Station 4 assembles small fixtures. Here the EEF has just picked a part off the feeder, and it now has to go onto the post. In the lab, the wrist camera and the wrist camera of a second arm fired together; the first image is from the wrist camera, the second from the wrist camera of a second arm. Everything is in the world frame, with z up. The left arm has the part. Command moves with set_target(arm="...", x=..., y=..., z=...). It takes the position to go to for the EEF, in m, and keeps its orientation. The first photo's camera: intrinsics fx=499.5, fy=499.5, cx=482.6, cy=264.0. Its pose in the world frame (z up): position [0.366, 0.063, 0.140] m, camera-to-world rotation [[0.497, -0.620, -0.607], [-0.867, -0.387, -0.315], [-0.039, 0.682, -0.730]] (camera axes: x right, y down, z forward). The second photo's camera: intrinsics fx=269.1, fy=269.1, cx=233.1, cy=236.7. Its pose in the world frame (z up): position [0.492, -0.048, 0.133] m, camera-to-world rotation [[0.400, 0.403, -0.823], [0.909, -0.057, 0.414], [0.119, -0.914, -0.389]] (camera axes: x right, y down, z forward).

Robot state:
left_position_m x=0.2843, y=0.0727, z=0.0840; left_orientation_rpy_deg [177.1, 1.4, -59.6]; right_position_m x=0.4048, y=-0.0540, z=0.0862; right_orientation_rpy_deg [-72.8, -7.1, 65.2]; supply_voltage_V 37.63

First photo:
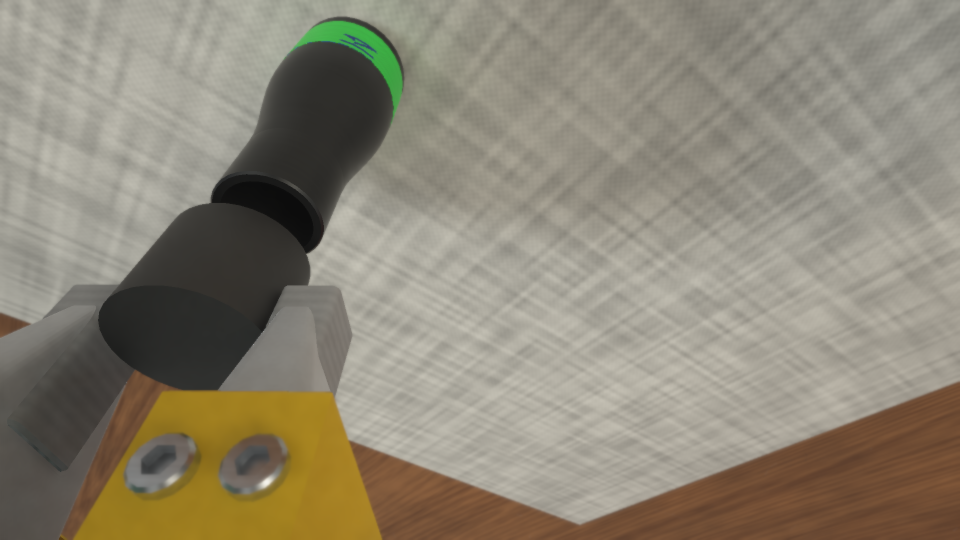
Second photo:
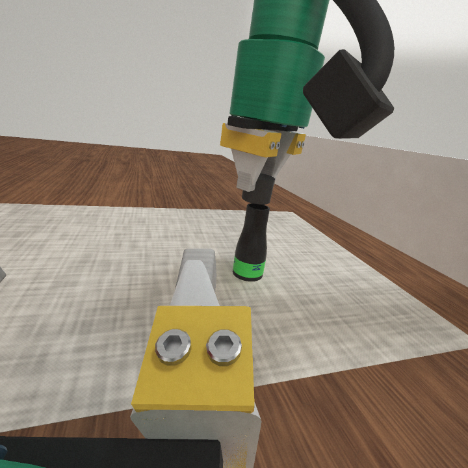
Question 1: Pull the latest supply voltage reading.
37.63 V
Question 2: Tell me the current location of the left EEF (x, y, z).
x=0.2843, y=0.0727, z=0.0840
